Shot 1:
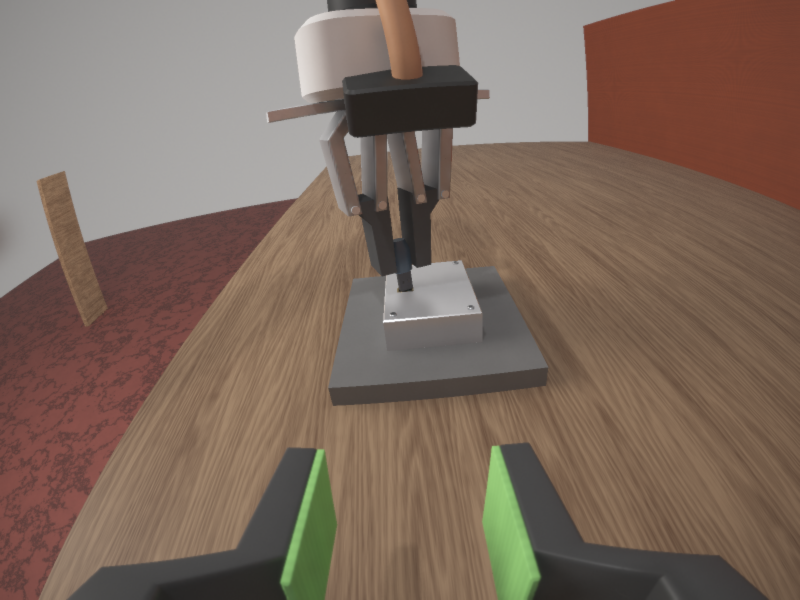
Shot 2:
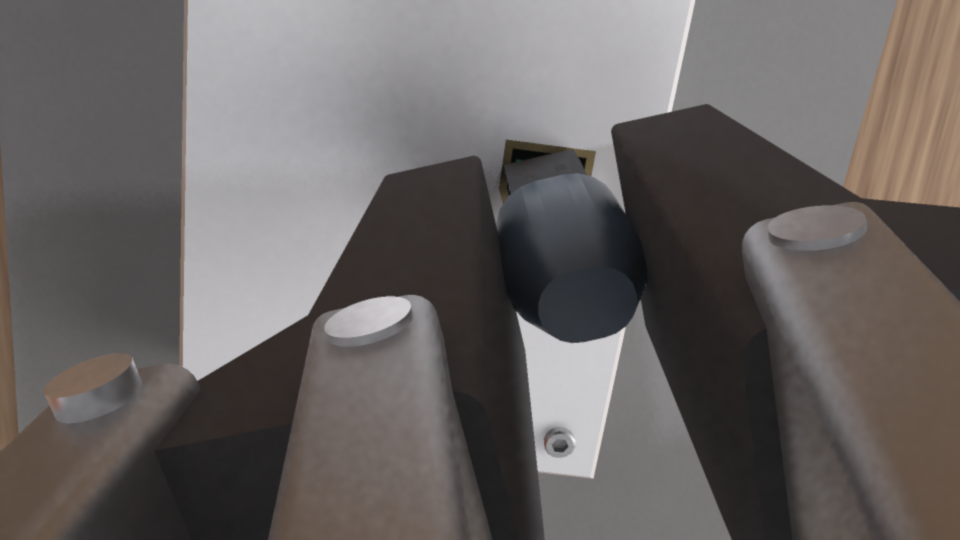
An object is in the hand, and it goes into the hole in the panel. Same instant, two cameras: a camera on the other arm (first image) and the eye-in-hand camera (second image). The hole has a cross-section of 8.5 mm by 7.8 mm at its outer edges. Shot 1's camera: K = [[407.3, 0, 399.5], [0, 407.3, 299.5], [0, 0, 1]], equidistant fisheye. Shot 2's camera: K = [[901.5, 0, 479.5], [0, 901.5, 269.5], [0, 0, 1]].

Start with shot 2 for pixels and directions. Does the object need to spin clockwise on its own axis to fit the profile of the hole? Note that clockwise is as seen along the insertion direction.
Yes
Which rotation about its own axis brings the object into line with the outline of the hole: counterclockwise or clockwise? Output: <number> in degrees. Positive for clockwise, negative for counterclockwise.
20.4
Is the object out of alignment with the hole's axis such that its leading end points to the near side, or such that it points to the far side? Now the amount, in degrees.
2.1° to the near side
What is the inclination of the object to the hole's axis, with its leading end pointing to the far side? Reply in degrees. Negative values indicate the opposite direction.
-2.1
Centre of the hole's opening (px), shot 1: (405, 288)
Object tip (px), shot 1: (405, 288)
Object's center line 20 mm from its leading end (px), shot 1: (400, 258)
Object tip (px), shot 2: (544, 186)
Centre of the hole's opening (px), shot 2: (544, 185)
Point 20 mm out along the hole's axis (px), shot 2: (558, 245)
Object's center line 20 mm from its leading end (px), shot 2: (568, 252)
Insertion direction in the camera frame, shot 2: [0.00, -0.37, 0.93]
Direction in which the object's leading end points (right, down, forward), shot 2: [-0.04, -0.39, 0.92]
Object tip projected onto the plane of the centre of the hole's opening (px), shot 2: (544, 185)
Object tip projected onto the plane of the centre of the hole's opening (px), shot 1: (405, 288)
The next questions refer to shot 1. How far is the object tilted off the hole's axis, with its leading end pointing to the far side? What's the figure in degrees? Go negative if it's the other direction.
-1.3
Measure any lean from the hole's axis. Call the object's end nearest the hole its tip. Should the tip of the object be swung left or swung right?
It should be swung left.
